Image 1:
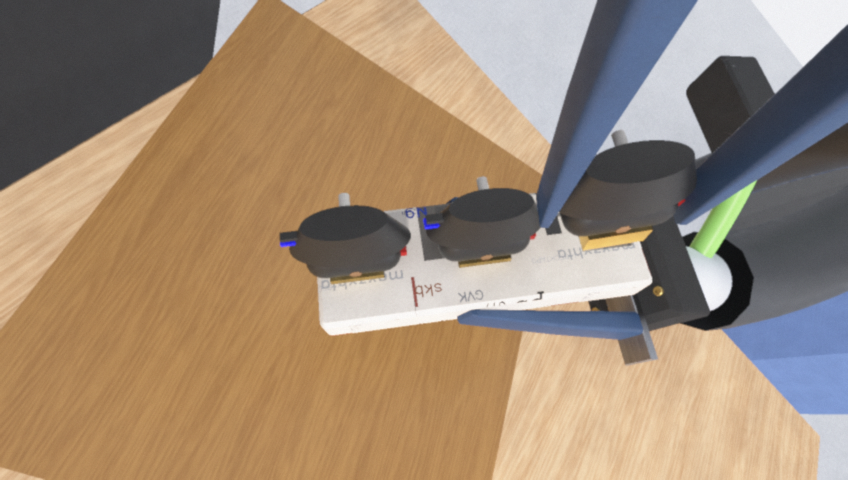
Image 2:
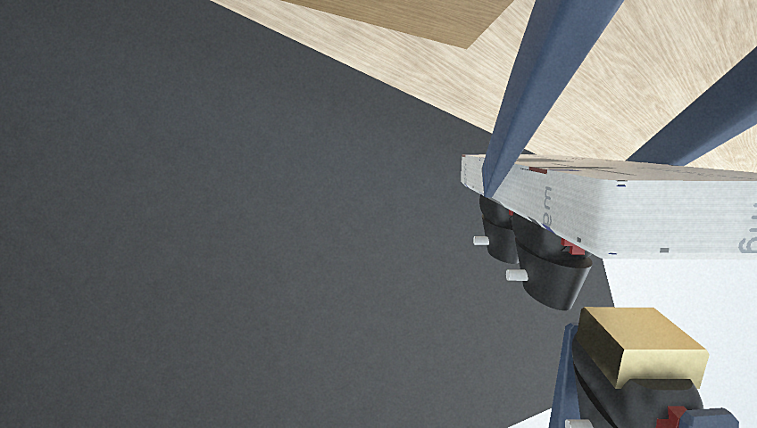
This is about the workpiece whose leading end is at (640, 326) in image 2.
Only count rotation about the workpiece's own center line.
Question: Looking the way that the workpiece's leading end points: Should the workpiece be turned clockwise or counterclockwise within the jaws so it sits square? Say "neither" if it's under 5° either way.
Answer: clockwise
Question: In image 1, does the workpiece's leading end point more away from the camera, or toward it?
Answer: away
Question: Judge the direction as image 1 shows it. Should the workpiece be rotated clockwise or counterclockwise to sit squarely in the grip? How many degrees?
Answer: clockwise, 6.2°
